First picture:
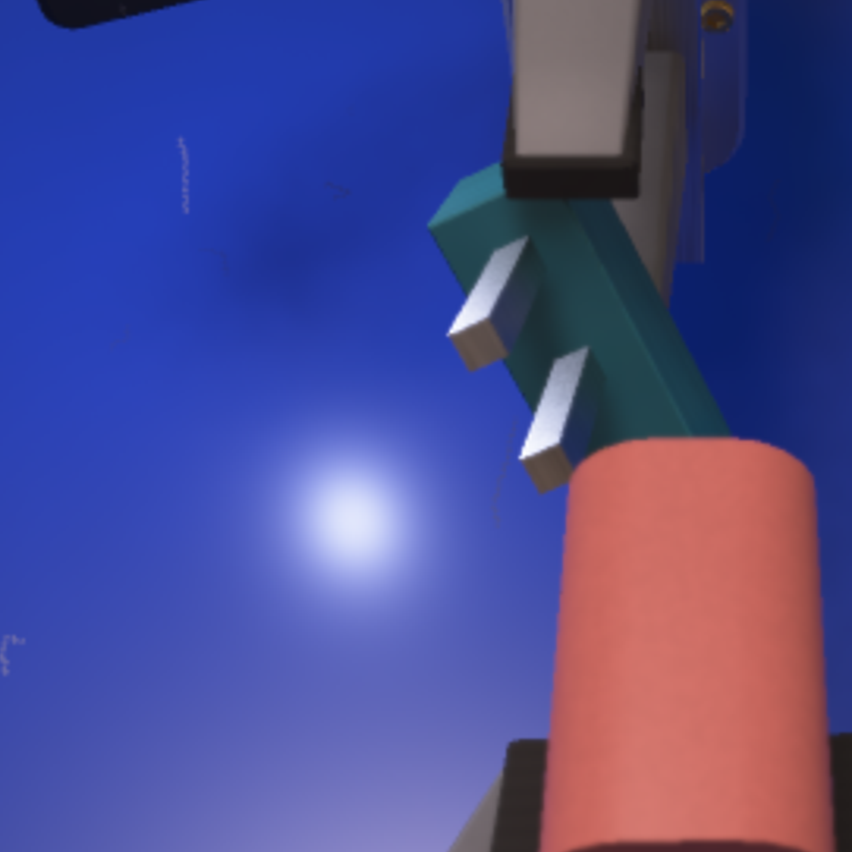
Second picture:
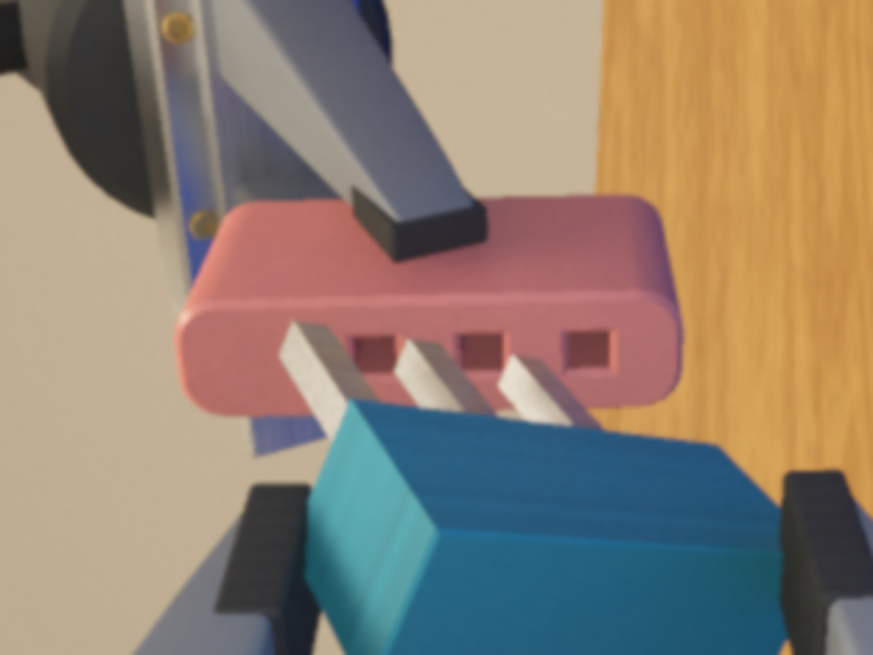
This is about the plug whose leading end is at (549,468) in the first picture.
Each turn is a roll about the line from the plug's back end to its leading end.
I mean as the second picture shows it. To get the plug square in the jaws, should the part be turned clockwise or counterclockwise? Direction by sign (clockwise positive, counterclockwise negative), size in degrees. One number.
-26
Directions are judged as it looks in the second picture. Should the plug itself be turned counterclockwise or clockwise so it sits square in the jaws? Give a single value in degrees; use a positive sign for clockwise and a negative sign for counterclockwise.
-26
